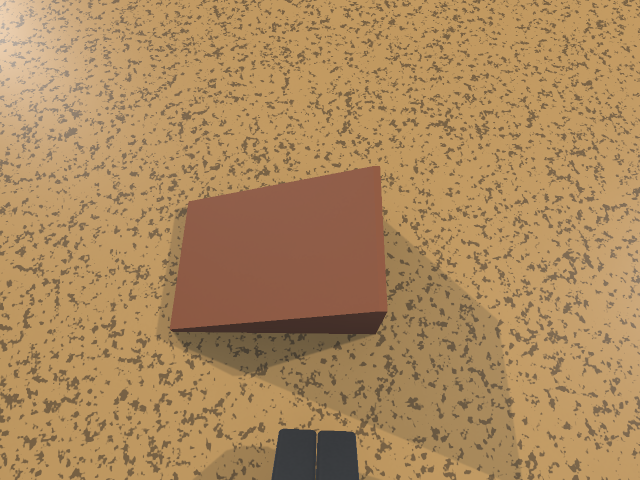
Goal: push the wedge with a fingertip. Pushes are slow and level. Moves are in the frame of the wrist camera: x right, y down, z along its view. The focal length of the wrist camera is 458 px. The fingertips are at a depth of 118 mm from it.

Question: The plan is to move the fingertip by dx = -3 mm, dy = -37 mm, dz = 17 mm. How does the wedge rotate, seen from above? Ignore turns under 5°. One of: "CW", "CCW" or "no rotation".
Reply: no rotation

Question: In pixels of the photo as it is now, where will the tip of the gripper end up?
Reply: (306, 294)
